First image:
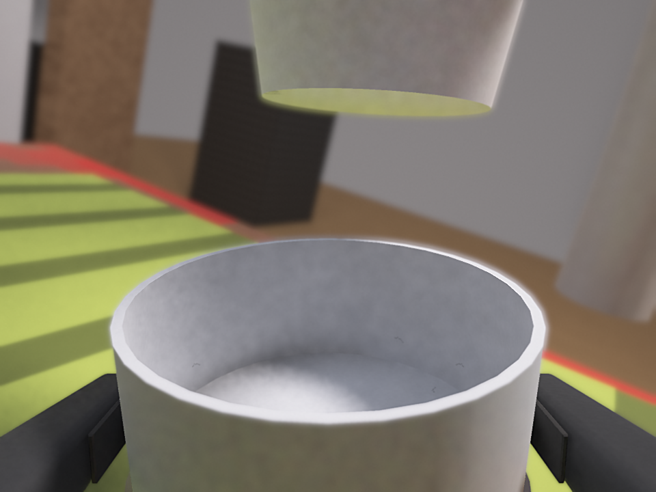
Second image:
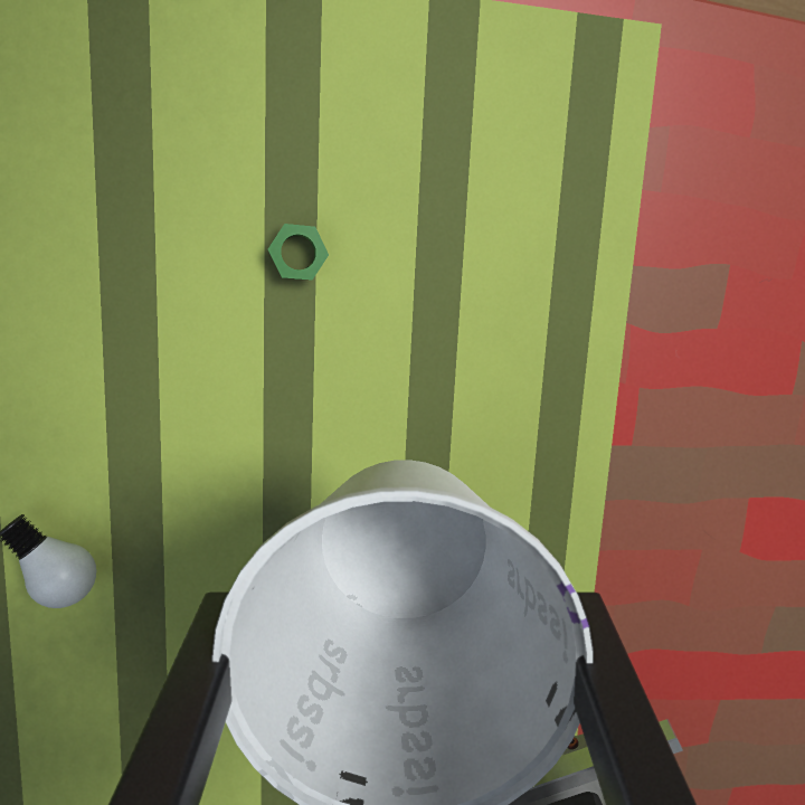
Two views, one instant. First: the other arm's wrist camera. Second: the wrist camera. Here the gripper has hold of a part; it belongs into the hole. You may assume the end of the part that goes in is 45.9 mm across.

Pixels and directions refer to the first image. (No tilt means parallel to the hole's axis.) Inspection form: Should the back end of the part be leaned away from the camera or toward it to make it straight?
The back end should be leaned 9° toward the camera.
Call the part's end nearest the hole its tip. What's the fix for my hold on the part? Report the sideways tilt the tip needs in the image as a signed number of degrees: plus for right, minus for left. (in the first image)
3°
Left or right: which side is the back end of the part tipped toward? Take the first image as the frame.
Right
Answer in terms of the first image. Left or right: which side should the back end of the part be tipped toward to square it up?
Left
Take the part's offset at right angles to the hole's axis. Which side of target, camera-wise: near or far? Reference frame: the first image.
Far.
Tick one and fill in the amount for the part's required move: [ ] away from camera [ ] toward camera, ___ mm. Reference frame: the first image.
Toward camera, 46.2 mm
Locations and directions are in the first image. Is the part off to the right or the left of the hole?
It's off to the right.
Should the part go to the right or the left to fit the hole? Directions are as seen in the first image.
It should go to the left.
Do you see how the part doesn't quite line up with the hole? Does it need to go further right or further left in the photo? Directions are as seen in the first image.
It needs to go further left.
